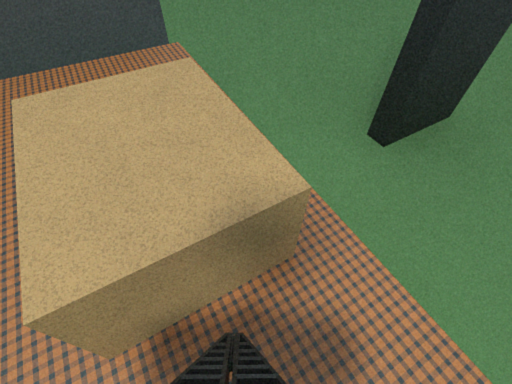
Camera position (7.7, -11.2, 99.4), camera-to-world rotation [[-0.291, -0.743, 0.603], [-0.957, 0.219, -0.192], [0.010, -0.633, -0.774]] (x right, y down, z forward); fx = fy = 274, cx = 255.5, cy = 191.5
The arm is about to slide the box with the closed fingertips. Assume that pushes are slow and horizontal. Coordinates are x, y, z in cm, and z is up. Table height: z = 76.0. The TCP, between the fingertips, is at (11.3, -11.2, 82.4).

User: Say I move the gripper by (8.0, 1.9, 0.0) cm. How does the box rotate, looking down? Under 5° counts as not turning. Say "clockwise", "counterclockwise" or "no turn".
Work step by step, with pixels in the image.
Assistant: The push goes from (234, 337) to (182, 228).
In the image, it goes mostly up.
The center of mass is at (157, 180). Projected to the push's height, it's at (152, 168).
The push's line passes through the center of mass.
Pushing up, through the center of mass, slides it with almost no turn.
Answer: no turn

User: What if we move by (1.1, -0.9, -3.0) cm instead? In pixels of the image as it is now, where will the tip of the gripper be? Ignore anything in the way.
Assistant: (245, 325)

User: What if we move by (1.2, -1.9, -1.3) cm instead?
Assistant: (260, 312)
